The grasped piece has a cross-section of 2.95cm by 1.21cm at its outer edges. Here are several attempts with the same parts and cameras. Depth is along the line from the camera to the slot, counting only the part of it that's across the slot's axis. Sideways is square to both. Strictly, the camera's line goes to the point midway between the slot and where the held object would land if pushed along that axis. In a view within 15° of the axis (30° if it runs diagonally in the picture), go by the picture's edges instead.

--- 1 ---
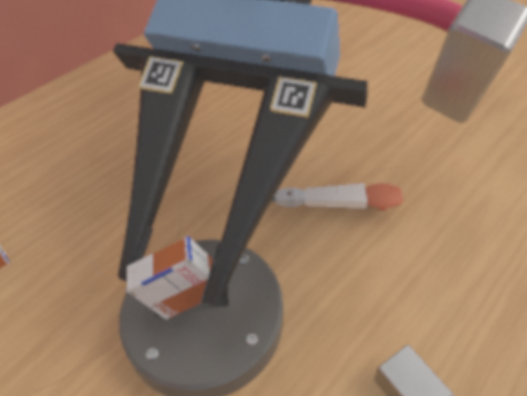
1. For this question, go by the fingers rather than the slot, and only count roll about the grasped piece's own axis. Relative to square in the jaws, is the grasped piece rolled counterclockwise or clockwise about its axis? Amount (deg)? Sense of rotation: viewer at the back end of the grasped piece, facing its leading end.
counterclockwise, 31°
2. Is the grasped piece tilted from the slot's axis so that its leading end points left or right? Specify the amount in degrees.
right, 23°
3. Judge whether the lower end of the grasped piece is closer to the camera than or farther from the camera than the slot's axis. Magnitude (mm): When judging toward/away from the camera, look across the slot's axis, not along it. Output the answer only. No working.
closer, 5 mm
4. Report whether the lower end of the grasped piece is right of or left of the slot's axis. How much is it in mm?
right, 1 mm

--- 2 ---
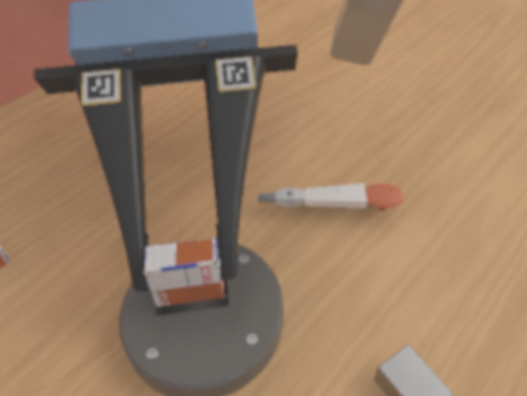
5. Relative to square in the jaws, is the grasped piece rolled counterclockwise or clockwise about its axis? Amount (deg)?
0°
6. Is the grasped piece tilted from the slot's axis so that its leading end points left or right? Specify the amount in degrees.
0°
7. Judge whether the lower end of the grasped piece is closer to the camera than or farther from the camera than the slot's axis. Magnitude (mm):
0 mm
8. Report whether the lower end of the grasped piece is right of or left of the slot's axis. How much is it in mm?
0 mm

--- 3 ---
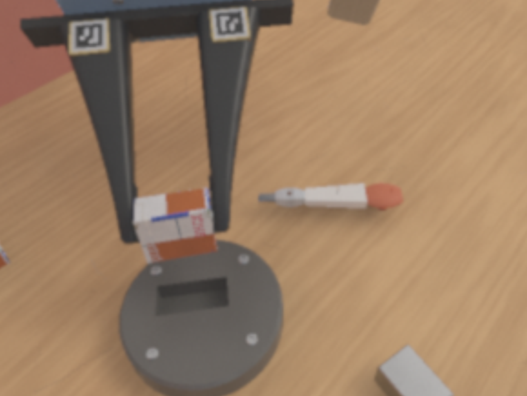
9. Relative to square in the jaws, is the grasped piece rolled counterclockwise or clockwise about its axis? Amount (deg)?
counterclockwise, 3°
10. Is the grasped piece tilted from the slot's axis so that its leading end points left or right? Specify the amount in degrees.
0°
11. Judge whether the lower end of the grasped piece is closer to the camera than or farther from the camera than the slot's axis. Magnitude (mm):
farther, 9 mm

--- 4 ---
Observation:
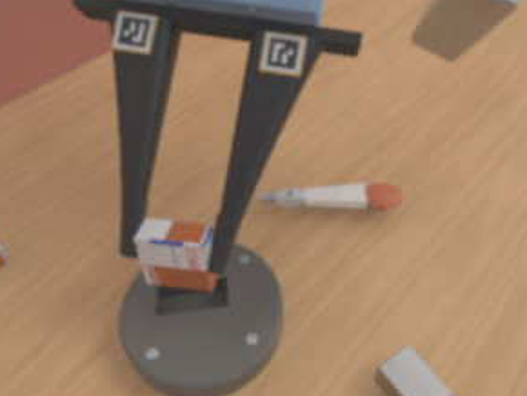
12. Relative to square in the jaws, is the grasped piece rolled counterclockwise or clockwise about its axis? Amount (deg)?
clockwise, 1°
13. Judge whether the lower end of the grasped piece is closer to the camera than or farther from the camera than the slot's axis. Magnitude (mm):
farther, 2 mm
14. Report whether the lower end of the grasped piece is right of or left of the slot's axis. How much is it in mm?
left, 1 mm
